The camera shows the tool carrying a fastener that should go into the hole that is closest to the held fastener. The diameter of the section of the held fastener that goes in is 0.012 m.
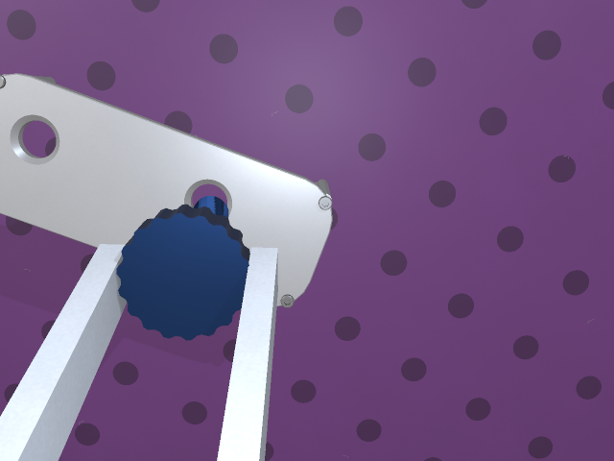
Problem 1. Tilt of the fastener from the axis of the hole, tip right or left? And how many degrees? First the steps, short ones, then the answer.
Tip at [211, 212]
50 mm back along its center line: [195, 251]
If it were straight, that would be at [181, 250]
The difference has a component of 13.4 px right
At about 3.96 px/mm, that's 13.4 / 3.96 = 3.4 mm
Its tail end leans asin(3.4 / 50) = 4° that way, so its tip points left
Answer: 4° left
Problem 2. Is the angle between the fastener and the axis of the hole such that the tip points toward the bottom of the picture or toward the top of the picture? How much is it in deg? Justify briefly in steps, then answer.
Tip at [211, 212]
50 mm back along its center line: [195, 251]
If it were straight, that would be at [181, 250]
The difference has a component of 1.3 px toward the bottom of the picture
At about 3.84 px/mm, that's 1.3 / 3.84 = 0.3 mm
Its tail end leans asin(0.3 / 50) = 0° that way
Answer: 0°
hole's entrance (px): [208, 203]
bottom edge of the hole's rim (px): [208, 221]
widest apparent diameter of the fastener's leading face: 35 px
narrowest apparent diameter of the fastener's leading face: 34 px
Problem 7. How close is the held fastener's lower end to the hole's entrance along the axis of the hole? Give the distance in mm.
Unclear from nearly end-on: about 3 to 27 mm. A look from the side would settle it.
